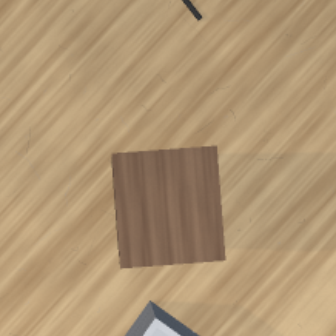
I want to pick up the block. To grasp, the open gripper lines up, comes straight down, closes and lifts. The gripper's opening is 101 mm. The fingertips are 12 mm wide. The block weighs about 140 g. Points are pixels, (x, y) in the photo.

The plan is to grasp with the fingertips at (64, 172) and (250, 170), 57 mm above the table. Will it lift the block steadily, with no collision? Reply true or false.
true
